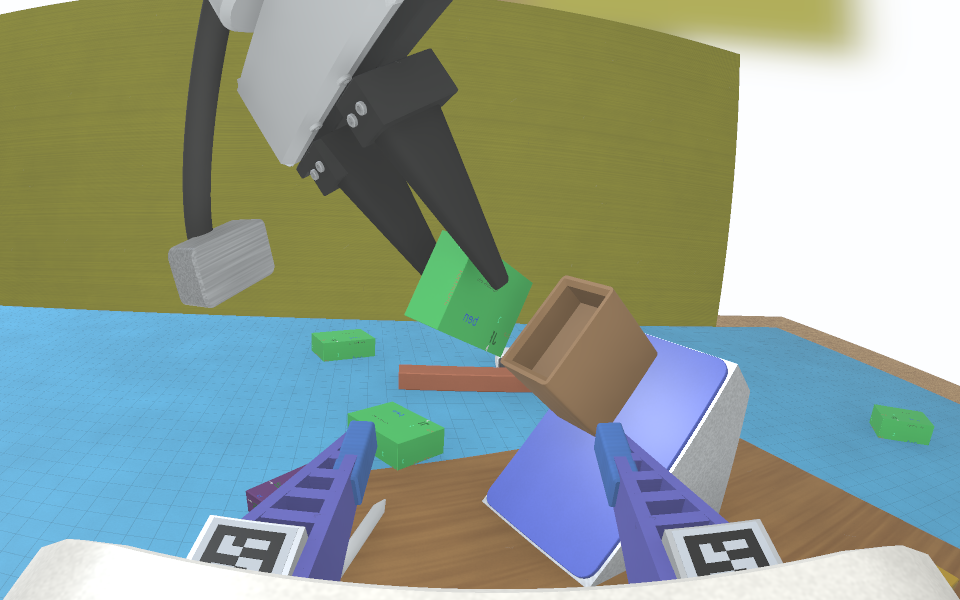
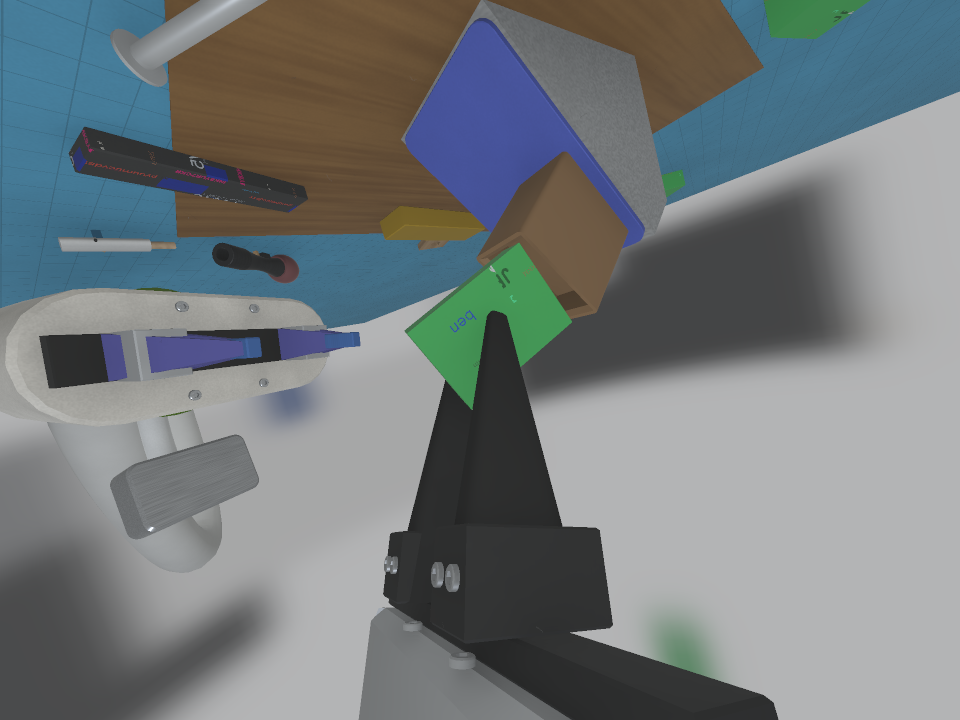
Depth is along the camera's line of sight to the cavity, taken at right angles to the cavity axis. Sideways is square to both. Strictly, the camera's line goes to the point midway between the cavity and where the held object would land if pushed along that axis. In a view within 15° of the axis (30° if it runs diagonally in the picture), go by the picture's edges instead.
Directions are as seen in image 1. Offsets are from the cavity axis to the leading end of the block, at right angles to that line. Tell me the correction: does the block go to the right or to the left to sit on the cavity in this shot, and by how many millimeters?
To the right, 12.5 millimeters
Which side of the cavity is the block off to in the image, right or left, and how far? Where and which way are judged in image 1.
Left, 12.5 mm
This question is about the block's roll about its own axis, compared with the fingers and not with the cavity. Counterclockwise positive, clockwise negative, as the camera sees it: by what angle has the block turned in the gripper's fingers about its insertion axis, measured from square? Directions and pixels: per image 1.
-19°
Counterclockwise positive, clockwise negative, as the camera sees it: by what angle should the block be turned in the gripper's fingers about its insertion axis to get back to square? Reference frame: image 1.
19°
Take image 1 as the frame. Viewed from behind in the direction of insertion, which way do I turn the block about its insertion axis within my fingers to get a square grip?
Anticlockwise
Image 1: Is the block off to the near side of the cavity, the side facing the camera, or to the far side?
far
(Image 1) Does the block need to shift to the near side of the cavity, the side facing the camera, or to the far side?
near
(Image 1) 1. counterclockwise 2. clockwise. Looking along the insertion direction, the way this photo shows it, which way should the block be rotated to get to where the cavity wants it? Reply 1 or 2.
2
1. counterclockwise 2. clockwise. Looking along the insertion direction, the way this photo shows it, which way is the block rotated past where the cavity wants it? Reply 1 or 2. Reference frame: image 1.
1
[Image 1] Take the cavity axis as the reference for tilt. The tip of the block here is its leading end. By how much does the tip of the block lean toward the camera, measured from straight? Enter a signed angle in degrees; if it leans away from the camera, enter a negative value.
-24°
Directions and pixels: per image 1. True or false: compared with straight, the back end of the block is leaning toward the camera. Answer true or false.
true
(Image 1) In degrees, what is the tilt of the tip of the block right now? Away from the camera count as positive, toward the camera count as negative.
+24°
